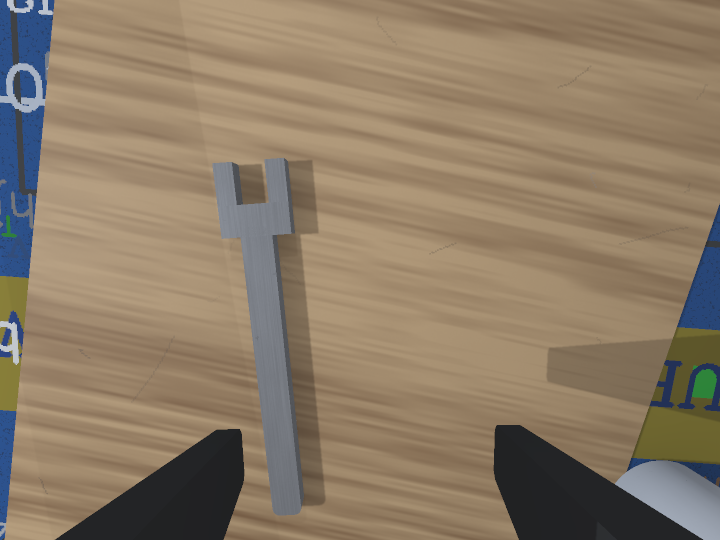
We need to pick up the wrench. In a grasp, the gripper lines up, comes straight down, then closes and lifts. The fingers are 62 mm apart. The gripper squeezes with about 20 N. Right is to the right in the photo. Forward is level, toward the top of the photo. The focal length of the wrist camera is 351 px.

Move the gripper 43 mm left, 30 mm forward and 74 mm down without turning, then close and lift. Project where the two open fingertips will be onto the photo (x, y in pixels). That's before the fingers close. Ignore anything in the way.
(200, 282) and (339, 279)

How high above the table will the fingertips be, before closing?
5 mm

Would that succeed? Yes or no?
Yes
